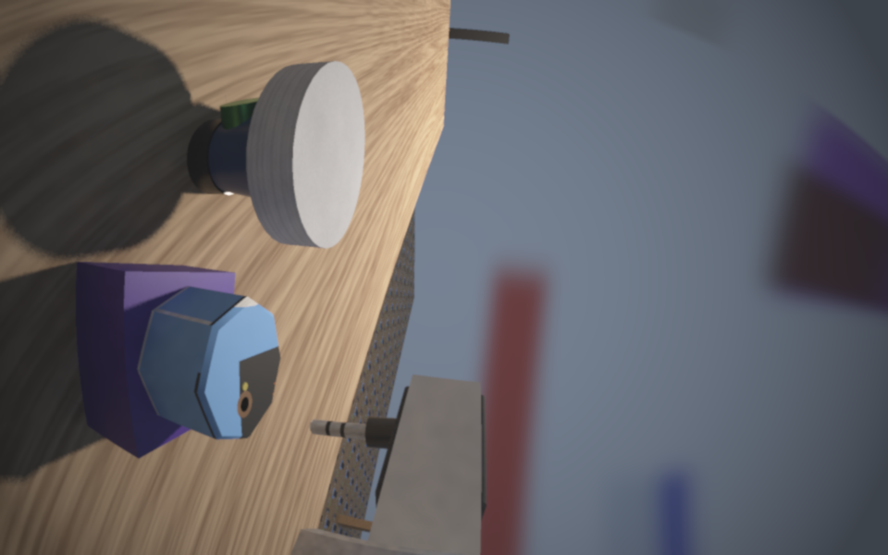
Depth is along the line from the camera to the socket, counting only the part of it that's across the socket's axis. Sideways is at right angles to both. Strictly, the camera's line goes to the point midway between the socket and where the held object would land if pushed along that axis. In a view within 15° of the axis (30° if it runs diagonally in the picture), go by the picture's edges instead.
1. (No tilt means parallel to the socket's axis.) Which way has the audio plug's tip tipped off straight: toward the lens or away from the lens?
Away from the lens, by 7°.
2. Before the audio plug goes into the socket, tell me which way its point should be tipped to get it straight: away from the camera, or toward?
Toward
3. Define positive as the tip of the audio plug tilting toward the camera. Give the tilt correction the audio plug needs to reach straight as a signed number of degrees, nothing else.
7
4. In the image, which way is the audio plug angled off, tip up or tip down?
Tip down
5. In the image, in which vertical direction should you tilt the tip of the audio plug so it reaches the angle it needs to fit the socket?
Up
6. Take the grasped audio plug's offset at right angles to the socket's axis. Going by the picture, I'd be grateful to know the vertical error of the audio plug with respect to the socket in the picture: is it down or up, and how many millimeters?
Down, 0.9 mm
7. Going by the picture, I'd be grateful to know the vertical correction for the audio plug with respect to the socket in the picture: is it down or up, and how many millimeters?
Up, 0.9 mm
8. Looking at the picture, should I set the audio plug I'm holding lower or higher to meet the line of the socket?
higher
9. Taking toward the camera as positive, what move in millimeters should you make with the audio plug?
1.0 mm
